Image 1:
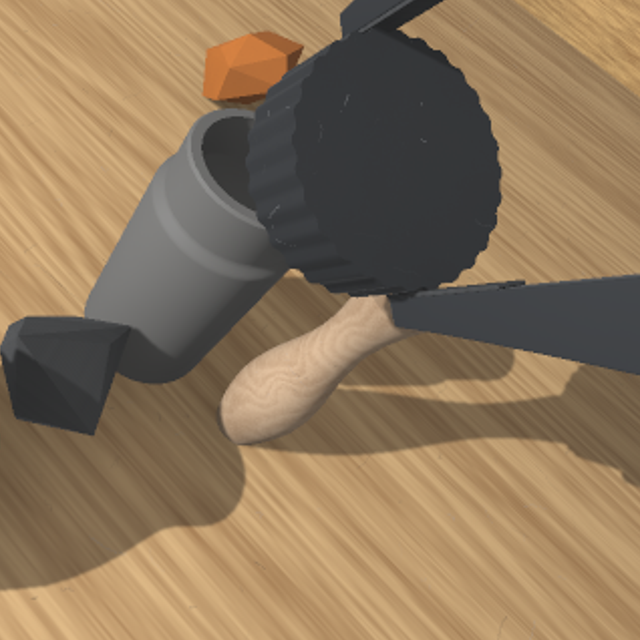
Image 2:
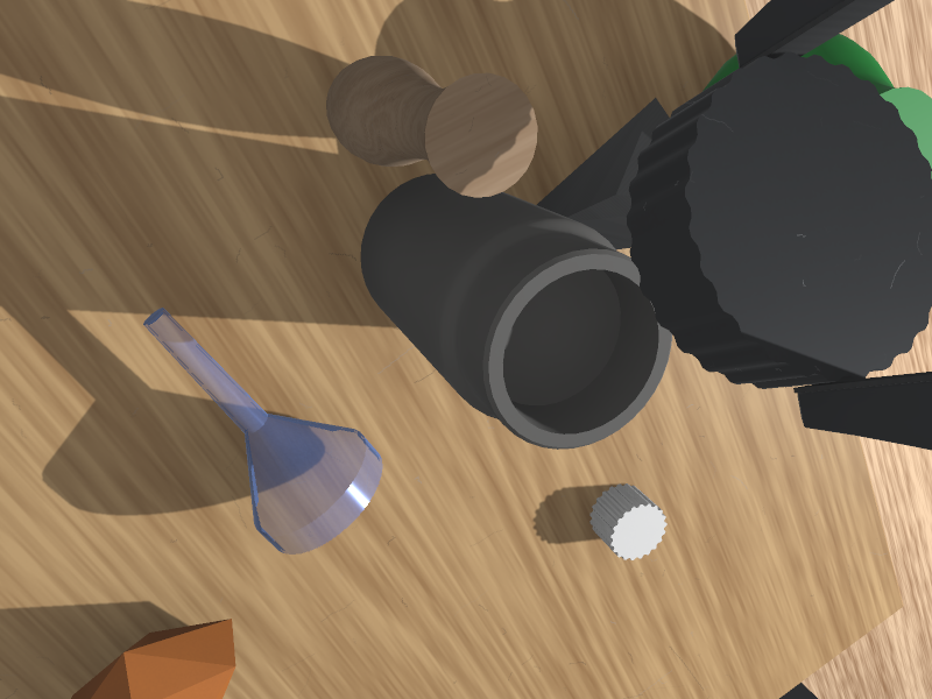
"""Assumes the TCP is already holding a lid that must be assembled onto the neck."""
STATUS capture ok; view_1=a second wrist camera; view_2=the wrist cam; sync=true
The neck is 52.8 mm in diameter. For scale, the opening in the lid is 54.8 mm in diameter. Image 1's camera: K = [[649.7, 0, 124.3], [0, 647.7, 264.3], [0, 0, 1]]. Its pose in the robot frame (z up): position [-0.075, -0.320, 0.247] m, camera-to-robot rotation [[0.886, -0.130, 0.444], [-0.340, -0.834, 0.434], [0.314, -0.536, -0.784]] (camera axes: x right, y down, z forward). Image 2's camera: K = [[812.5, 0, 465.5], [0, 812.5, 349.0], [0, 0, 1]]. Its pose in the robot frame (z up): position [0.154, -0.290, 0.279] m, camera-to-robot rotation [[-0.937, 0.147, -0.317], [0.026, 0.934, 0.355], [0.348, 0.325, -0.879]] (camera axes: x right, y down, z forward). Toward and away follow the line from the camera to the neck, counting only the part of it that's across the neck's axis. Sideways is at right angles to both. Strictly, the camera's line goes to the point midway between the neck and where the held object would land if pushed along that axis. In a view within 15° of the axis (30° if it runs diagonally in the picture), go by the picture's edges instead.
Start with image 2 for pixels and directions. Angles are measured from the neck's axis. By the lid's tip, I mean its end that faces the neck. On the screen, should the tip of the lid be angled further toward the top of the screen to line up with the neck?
Yes
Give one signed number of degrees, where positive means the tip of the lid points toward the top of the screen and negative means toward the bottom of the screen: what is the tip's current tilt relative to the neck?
-24
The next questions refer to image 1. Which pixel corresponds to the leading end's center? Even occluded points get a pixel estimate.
[350, 176]
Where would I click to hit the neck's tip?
[262, 165]
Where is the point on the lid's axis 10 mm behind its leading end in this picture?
[380, 165]
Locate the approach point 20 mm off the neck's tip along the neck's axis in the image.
[294, 121]
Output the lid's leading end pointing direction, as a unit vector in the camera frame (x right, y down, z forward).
[-0.37, 0.12, 0.92]
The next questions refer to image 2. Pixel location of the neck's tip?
[583, 354]
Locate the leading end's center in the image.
[756, 237]
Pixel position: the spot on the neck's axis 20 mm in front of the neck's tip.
[625, 383]
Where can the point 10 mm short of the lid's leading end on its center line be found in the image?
[794, 224]
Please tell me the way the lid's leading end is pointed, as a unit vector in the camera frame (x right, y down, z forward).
[-0.37, 0.12, 0.92]
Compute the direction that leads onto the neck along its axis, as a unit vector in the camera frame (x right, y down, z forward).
[-0.35, -0.32, 0.88]
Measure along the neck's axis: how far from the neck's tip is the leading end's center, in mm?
39.1 mm
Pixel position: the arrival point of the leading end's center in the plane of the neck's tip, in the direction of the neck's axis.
[647, 204]
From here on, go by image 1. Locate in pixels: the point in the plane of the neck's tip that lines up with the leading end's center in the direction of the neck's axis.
[271, 262]
